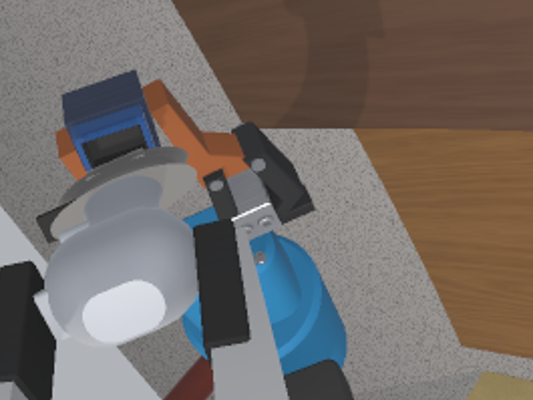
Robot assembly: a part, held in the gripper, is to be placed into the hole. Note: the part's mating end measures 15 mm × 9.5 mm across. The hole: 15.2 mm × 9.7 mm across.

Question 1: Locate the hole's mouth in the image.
(116, 149)

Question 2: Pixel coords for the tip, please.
(122, 175)

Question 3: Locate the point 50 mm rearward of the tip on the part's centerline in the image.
(123, 242)

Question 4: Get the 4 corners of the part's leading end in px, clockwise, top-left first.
(89, 171), (141, 148), (156, 180), (104, 202)

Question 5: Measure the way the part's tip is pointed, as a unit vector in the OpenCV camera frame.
[-0.03, -0.34, 0.94]

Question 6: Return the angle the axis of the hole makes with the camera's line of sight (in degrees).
35 deg

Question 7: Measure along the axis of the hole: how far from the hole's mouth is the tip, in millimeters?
14 mm

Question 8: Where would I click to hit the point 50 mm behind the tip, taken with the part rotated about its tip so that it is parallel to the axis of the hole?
(153, 330)

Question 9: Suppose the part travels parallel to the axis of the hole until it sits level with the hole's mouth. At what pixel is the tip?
(116, 143)

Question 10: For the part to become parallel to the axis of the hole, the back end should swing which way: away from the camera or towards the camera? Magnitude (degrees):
Away, 24 deg

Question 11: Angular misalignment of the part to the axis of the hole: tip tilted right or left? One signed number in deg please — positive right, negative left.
3

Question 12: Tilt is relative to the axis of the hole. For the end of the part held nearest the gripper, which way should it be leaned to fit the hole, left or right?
right

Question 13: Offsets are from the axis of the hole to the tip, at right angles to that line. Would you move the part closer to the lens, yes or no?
No

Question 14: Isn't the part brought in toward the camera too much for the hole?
Yes

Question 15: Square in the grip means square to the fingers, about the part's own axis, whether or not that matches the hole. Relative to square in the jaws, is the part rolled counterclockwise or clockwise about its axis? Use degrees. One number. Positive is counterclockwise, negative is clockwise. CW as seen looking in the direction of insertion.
9
